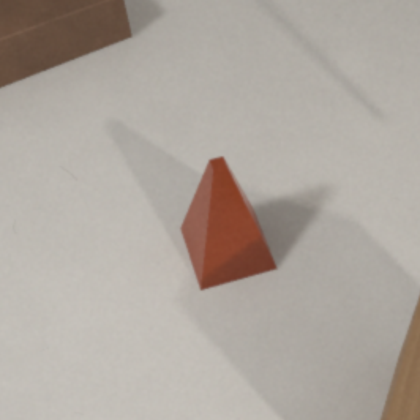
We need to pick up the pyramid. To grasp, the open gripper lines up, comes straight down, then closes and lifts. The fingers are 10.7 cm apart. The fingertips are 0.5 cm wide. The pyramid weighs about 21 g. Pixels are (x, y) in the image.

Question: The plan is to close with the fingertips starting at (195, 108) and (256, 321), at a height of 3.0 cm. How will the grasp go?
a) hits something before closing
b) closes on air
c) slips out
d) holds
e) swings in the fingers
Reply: d
